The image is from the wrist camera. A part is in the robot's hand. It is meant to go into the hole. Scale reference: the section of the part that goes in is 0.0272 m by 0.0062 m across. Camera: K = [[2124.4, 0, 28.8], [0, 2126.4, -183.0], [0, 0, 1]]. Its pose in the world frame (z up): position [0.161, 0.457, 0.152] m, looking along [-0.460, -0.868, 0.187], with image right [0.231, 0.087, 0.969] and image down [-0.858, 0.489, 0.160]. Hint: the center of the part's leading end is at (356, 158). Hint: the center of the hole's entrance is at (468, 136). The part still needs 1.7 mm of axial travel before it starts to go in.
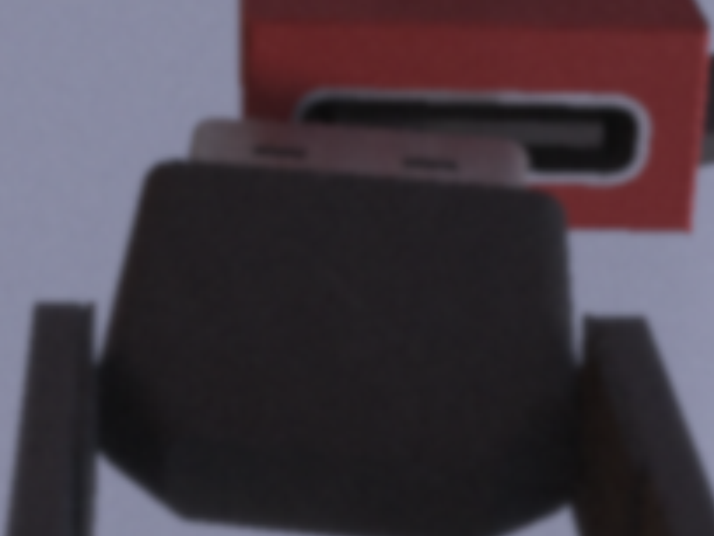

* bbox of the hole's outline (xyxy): [300, 96, 639, 175]
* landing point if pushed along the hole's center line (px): (355, 148)

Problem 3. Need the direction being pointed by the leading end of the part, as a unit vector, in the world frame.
[-0.02, -0.96, 0.28]

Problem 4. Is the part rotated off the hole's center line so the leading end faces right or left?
right

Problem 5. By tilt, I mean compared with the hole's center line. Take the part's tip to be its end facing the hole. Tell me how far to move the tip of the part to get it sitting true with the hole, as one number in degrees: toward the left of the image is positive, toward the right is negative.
7°

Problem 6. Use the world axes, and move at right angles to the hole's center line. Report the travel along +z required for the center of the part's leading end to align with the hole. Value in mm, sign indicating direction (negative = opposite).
+8.5

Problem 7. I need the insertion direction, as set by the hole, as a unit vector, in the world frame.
[-0.15, -0.97, 0.21]

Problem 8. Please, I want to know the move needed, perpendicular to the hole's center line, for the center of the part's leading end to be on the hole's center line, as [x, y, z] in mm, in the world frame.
[3.7, 1.3, 8.5]

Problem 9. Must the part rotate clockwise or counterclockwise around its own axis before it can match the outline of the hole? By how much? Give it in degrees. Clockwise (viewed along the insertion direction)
0°

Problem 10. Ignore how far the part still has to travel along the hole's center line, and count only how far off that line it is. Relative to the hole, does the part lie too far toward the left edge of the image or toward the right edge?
It lies too far toward the left edge.

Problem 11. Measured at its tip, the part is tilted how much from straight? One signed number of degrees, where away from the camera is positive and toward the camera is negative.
-5°
